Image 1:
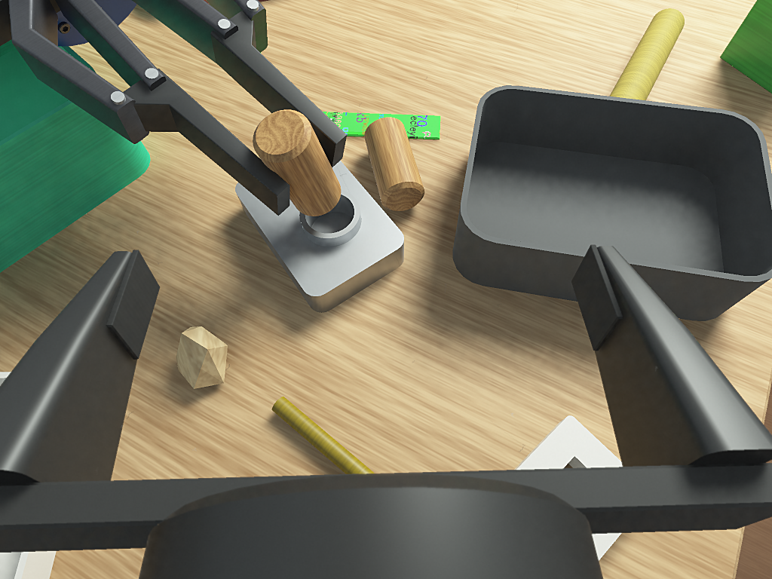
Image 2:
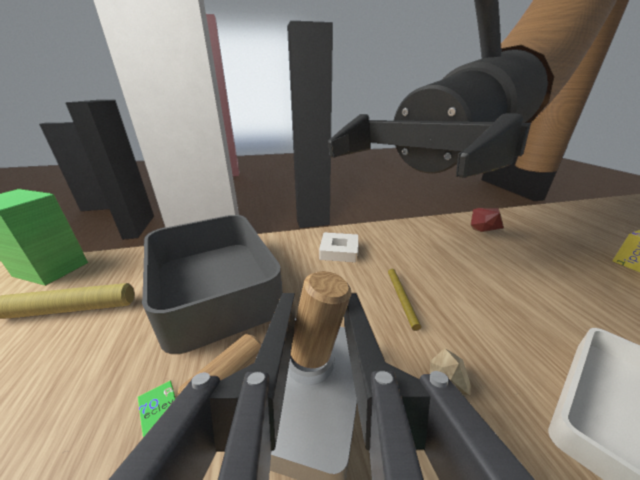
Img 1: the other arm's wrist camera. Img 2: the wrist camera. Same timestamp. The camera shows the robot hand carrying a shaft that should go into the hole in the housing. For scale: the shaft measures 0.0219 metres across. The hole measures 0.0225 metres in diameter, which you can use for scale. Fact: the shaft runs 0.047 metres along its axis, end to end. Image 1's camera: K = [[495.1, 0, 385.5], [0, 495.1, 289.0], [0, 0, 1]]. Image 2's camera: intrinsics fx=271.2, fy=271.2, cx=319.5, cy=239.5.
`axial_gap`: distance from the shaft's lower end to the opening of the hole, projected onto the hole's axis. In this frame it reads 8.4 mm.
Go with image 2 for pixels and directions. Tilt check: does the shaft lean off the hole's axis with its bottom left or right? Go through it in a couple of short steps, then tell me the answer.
Bottom at (309, 352)
30 mm back along its center line: (321, 310)
If it were straight, that would be at (308, 310)
The difference has a component of 12.9 px right
At about 2.1 px/mm, that's 12.9 / 2.1 = 6.1 mm
Its upper end leans asin(6.1 / 30) = 12° that way, so its bottom points left
Final answer: left
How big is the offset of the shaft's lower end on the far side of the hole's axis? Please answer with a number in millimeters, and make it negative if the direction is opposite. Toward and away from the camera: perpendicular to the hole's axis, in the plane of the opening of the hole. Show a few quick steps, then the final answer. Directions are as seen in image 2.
Image 2: bottom at (309, 352), hole at (309, 354)
Image 1: bottom at (318, 195), hole at (329, 212)
Let g be the gap along the axis, d the offset away from image 2's camera, and s the offset to the right in image 2
s ≈ 0.0 mm
In image 2 it looks 0.9 mm out along the axis: 0.61 g + 0.79 d = 0.9
In image 1 it looks 8.3 mm out along the axis: 0.6 g - 0.62 d - 0.51 s = 8.3
Solving: g = 8.3 mm, d = -5.3 mm
Final answer: -5.3
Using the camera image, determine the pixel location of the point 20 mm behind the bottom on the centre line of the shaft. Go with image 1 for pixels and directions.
(303, 172)
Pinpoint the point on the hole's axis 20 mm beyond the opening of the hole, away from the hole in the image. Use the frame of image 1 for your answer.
(323, 184)
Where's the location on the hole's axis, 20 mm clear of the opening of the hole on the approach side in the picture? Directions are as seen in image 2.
(309, 328)
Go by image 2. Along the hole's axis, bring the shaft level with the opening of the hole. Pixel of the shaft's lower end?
(310, 362)
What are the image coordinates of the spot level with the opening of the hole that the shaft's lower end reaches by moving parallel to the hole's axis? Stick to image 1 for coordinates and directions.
(320, 207)
